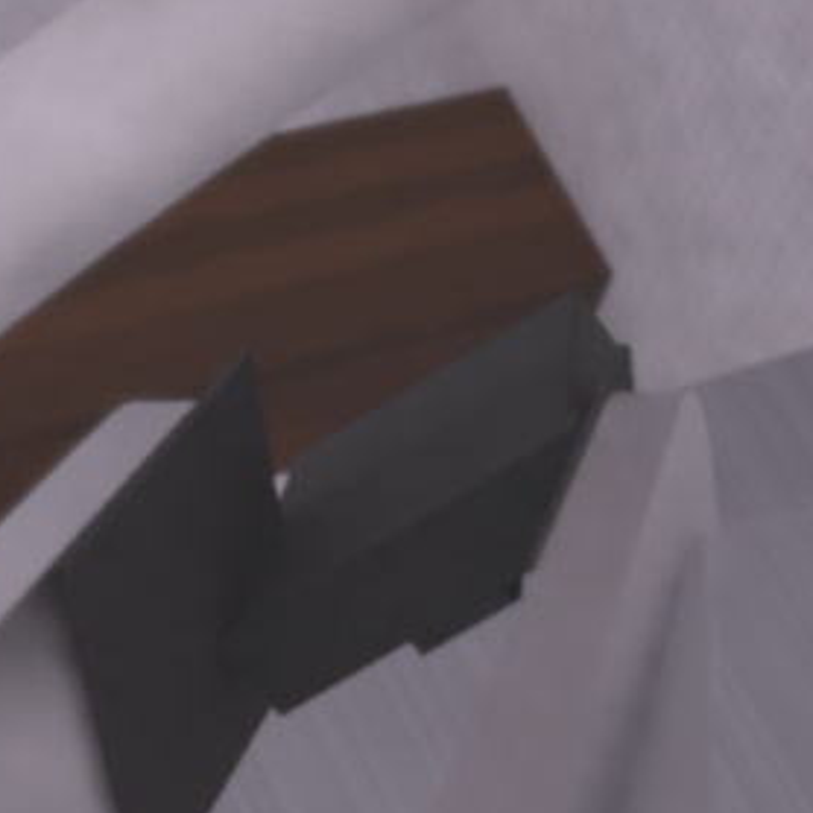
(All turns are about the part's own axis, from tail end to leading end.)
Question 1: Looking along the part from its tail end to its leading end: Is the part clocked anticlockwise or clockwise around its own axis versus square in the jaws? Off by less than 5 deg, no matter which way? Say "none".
anticlockwise
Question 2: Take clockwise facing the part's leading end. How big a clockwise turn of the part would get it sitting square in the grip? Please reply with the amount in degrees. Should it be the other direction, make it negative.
-28
